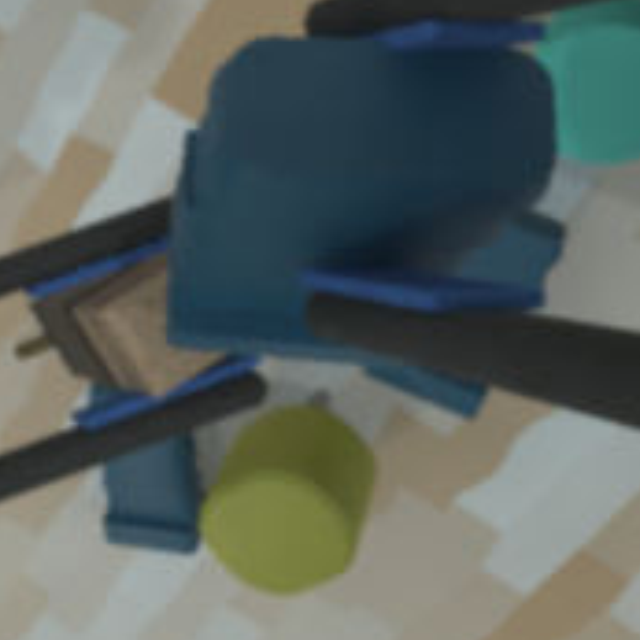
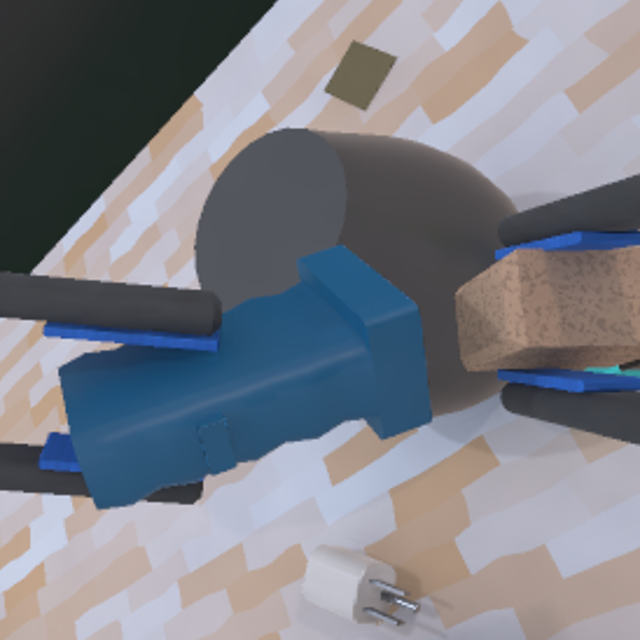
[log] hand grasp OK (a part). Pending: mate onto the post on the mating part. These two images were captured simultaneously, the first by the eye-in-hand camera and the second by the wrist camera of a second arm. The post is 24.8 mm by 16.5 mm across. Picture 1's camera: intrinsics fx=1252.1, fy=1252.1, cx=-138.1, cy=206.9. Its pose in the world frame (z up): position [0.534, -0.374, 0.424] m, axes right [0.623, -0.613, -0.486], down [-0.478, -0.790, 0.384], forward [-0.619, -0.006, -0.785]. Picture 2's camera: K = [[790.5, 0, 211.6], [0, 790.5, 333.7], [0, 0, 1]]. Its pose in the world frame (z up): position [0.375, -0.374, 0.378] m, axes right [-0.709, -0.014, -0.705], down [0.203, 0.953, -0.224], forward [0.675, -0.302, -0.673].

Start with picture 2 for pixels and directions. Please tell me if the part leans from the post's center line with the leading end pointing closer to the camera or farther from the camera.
farther
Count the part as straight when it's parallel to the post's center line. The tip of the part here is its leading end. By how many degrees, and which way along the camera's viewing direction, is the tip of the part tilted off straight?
3° away from the camera
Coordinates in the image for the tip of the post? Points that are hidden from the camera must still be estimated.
(479, 314)
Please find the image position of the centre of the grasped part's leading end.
(384, 328)
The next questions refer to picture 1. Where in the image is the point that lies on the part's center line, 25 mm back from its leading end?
(318, 221)
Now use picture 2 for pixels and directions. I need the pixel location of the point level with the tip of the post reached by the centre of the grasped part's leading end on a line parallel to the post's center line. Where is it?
(457, 327)
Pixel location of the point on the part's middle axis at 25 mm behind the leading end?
(262, 370)
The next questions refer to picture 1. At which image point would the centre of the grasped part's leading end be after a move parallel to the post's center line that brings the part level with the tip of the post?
(253, 277)
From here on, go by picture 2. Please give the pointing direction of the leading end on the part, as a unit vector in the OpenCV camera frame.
[0.94, -0.32, 0.13]
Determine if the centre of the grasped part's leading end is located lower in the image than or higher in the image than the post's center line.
lower
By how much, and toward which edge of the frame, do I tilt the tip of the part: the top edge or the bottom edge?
17° toward the bottom edge
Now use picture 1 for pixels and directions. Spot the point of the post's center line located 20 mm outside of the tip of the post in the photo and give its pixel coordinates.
(236, 314)
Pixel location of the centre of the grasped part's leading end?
(284, 275)
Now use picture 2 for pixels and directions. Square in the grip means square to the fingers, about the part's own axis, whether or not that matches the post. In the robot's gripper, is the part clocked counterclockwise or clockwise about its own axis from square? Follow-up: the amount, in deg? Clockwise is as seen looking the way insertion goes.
5° clockwise
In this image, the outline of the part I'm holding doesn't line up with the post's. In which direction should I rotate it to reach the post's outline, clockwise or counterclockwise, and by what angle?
Counterclockwise, 38°.
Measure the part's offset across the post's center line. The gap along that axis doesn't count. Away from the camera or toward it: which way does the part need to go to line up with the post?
toward
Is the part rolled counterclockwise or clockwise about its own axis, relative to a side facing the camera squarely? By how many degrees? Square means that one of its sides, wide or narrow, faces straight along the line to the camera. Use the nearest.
32° clockwise
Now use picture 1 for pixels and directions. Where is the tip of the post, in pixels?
(197, 312)
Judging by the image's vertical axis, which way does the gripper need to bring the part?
Down
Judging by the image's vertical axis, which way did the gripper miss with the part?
Up
